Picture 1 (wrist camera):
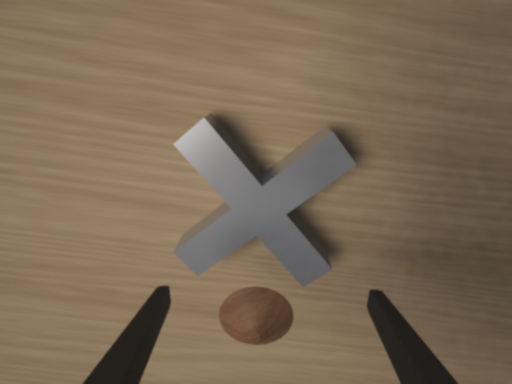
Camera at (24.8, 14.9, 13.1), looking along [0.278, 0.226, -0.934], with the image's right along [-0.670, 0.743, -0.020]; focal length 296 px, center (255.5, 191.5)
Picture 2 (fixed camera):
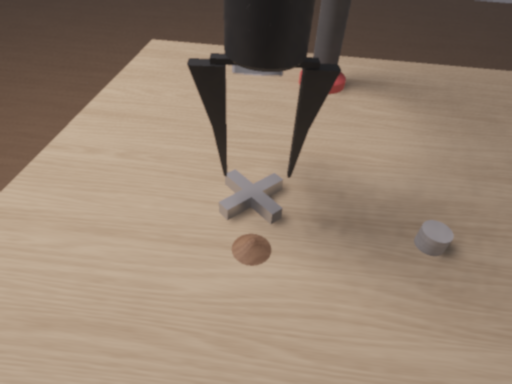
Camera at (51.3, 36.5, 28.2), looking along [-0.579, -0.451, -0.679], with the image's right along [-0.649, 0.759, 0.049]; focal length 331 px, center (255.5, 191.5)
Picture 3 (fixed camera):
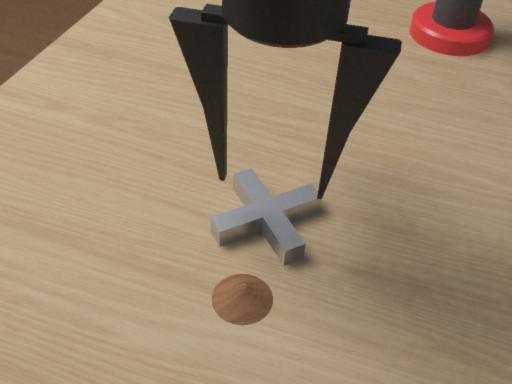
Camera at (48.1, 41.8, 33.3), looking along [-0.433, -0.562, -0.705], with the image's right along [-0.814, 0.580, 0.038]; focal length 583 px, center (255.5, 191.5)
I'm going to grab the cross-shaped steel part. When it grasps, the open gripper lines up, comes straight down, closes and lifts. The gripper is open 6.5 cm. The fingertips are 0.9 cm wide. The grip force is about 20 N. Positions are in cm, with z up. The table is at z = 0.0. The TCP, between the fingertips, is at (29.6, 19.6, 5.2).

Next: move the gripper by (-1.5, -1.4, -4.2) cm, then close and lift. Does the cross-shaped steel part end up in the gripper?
Yes.

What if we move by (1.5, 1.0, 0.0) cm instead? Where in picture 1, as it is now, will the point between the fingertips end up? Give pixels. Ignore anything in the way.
(260, 337)

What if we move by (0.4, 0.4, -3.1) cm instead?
(267, 259)
